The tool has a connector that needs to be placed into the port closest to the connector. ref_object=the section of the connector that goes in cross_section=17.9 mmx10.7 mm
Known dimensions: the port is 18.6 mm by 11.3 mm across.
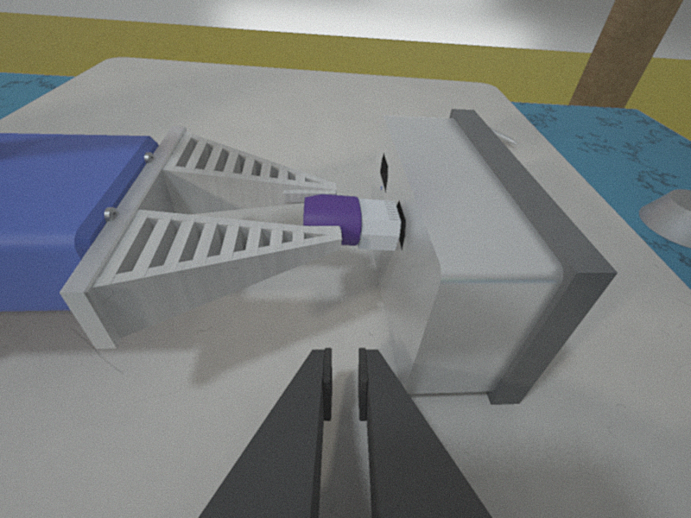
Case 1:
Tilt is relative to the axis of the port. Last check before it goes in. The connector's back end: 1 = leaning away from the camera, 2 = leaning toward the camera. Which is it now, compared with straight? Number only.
2
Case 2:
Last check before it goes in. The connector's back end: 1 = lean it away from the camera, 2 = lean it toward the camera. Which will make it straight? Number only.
1
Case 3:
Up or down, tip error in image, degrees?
Down 3°
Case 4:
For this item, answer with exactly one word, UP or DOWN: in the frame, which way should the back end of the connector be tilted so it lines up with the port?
DOWN
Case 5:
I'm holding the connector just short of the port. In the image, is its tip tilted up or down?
Down
